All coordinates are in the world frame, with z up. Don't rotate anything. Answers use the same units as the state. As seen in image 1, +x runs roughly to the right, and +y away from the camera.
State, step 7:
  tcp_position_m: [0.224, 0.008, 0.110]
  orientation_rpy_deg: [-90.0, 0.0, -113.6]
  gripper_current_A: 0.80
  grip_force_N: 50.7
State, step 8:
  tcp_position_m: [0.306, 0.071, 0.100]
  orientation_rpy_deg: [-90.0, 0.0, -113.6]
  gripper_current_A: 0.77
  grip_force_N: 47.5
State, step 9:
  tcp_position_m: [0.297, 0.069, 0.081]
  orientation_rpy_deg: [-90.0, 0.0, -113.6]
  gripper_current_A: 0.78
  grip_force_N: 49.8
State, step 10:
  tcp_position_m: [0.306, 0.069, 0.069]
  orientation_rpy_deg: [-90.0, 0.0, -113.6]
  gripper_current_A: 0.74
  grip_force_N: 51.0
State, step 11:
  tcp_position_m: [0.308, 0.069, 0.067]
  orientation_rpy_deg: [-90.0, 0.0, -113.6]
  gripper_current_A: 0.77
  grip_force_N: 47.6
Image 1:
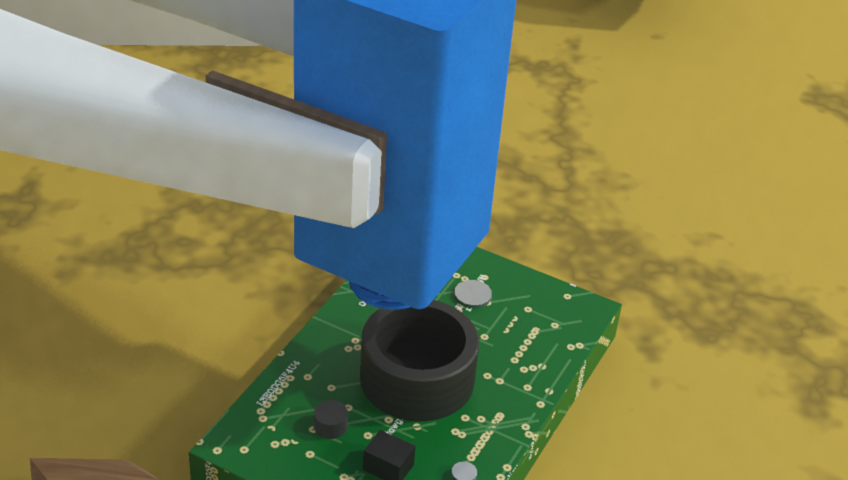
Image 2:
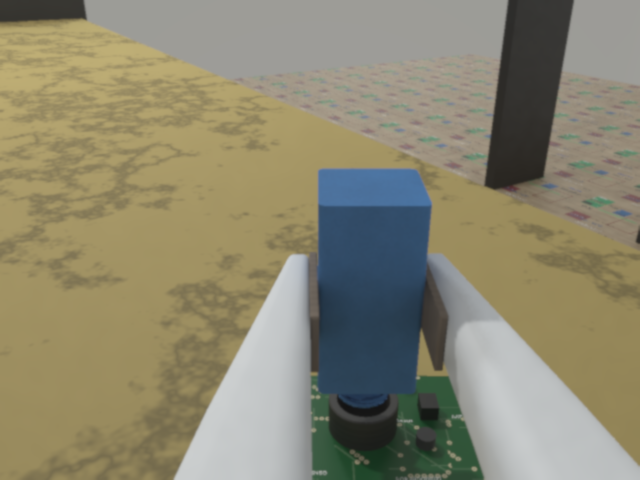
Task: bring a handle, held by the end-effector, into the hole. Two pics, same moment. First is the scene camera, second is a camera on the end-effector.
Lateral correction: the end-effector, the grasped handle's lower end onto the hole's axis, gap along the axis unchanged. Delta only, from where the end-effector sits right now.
[0.006, -0.004, 0.000]

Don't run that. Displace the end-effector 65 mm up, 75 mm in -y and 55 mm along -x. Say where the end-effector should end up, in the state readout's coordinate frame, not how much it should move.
[0.253, -0.006, 0.132]

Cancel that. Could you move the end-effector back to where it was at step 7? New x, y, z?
[0.224, 0.008, 0.110]
